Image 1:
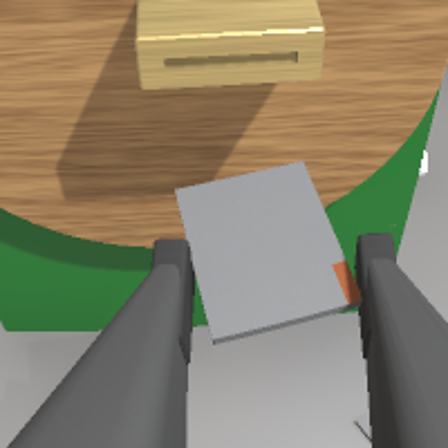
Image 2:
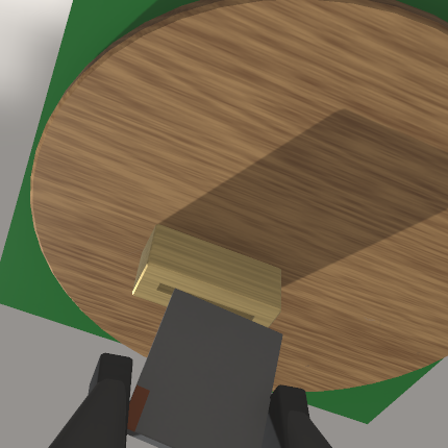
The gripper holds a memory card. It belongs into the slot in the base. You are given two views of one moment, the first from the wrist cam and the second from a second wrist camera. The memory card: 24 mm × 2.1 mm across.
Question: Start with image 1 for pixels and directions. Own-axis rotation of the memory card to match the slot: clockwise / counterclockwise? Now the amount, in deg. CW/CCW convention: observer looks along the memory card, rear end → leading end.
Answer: Clockwise, 4°
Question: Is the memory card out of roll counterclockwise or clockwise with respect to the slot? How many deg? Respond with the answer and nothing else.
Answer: Counterclockwise, 4°
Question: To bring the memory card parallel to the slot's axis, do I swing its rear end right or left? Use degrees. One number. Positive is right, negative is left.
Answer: -9
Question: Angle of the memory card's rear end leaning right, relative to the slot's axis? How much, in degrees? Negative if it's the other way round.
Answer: 9
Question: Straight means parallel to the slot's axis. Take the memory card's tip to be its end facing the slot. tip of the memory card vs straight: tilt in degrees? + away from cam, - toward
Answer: +2°
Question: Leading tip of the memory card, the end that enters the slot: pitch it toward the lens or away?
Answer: Toward the lens
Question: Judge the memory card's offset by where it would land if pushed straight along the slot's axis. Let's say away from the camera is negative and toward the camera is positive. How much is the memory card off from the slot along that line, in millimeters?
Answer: -15.6 mm
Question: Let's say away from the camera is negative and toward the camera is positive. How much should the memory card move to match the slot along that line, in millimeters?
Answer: +15.6 mm
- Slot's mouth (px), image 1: (231, 61)
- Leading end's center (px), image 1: (239, 178)
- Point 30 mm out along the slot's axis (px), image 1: (246, 186)
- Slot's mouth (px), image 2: (206, 303)
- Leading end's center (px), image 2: (227, 313)
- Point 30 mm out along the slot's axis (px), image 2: (192, 416)
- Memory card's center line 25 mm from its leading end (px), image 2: (196, 419)
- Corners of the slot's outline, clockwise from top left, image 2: (160, 283), (255, 316), (250, 322), (156, 290)
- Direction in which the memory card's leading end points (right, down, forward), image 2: [0.25, -0.60, 0.76]
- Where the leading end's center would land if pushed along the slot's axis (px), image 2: (231, 262)
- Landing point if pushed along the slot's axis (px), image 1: (233, 121)
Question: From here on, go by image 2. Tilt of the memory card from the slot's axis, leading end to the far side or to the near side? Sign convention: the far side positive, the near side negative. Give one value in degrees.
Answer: 0
